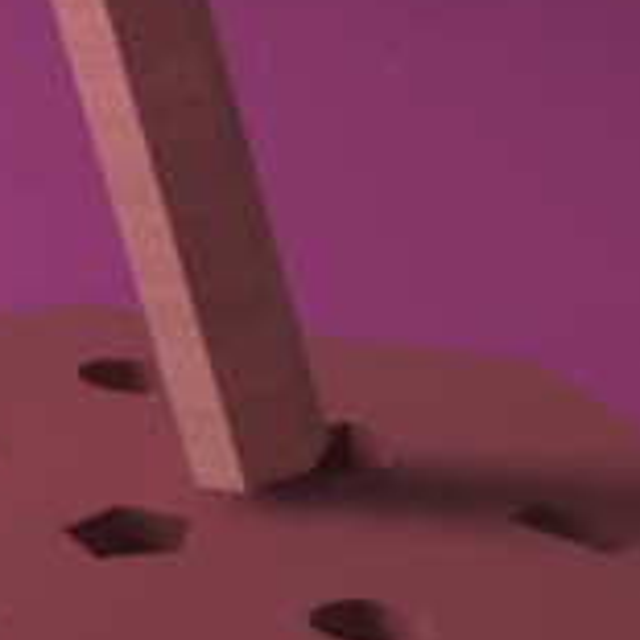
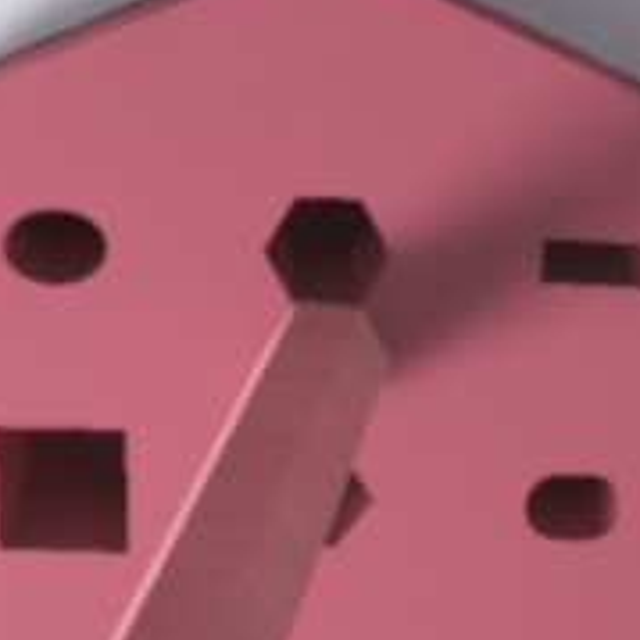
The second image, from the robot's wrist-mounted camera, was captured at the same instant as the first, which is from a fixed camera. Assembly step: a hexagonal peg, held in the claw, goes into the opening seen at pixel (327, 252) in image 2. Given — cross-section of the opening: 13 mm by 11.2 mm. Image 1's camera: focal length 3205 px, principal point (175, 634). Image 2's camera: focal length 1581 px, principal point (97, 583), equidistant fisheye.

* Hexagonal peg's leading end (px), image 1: (263, 462)
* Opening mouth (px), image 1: (337, 447)
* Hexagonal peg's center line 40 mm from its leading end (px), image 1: (139, 30)
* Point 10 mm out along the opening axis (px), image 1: (338, 344)
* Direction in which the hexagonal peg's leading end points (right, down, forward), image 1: [0.27, 0.88, 0.38]
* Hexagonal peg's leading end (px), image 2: (328, 354)
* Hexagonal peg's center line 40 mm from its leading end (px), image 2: (230, 571)
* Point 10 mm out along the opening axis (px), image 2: (330, 277)
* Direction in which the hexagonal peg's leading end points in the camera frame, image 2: [0.31, -0.55, 0.78]
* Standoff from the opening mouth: 1.7 mm
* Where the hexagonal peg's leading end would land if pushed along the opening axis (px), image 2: (327, 349)
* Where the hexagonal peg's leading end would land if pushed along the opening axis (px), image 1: (263, 480)
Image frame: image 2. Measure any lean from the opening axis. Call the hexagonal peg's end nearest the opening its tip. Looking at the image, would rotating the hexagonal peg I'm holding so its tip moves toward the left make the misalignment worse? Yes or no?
No
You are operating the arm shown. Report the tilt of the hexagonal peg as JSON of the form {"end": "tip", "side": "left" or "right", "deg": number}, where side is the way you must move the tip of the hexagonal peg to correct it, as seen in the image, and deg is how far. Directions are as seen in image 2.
{"end": "tip", "side": "left", "deg": 13.1}
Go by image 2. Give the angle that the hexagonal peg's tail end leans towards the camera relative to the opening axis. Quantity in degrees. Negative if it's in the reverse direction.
-7.7
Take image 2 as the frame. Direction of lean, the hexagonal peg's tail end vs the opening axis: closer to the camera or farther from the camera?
Farther
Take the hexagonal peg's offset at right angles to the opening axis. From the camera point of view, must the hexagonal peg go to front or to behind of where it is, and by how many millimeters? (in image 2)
To front, 10.1 mm
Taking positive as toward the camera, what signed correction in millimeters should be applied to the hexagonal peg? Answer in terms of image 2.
+10.1 mm
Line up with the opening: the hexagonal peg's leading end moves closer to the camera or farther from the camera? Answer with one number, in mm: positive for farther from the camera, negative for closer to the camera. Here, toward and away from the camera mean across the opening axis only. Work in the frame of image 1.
7.7
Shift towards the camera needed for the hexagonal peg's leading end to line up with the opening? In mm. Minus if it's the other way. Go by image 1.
-7.7
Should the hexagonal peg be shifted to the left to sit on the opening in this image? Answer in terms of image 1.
No
